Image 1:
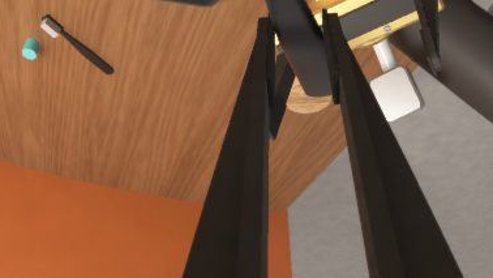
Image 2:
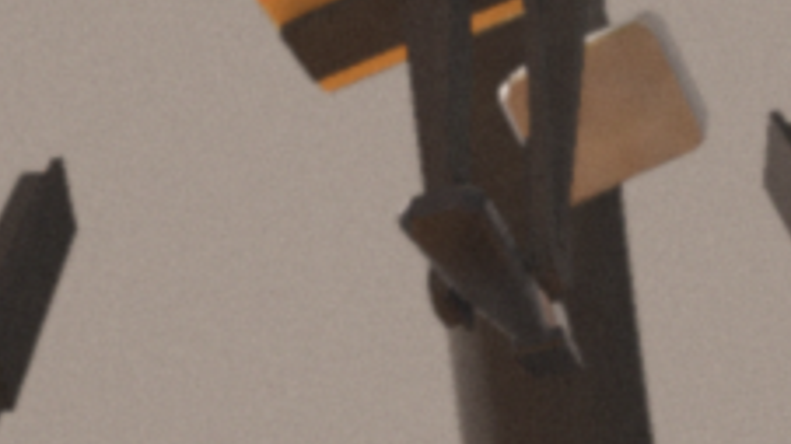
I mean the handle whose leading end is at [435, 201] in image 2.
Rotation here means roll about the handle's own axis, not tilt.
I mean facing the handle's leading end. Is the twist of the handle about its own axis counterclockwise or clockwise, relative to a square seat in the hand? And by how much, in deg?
0 deg
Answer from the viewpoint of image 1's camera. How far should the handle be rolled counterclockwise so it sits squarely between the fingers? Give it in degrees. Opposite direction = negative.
0
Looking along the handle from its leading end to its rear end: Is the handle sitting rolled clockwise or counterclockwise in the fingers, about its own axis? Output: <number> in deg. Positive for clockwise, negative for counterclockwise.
0
